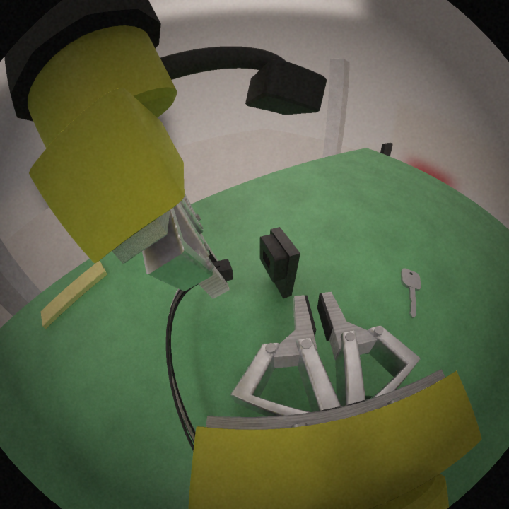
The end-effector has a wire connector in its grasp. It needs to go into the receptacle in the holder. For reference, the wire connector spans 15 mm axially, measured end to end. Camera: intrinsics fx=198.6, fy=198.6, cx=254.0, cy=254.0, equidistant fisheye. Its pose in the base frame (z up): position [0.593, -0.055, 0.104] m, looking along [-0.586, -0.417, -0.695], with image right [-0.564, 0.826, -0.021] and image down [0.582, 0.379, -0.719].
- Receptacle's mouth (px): [266, 259]
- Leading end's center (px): [230, 268]
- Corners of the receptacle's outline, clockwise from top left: [263, 249], [270, 260], [269, 270], [263, 258]
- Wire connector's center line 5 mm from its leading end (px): [223, 270]
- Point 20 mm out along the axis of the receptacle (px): [237, 267]
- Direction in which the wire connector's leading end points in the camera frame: [0.94, -0.21, 0.26]

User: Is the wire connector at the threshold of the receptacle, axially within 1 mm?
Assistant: No
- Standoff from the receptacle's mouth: 25 mm
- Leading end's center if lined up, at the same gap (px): [230, 269]
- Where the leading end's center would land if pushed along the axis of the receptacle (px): [266, 258]

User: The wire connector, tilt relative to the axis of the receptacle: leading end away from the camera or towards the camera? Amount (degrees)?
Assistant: Away, 1°

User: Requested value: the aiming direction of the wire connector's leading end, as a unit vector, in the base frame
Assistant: [-0.80, 0.59, -0.05]

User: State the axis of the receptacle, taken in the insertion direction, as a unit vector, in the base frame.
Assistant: [-0.82, 0.58, 0.00]

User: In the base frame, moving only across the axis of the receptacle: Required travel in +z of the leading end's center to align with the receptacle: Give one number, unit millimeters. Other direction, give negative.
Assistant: -2

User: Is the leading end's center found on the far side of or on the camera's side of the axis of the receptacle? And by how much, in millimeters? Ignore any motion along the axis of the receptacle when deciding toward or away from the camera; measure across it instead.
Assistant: Hard to tell from this view: somewhere between 11 mm to the camera's side and 0 mm. I'd look again from closer, or from another side.
